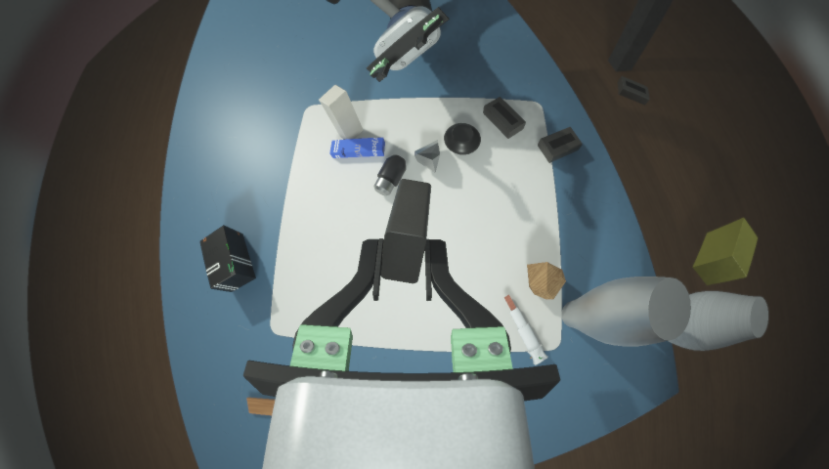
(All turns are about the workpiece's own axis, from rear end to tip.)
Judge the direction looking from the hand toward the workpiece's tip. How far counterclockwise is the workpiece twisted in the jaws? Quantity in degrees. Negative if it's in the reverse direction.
-8

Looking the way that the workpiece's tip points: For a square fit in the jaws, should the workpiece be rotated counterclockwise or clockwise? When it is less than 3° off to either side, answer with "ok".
counterclockwise
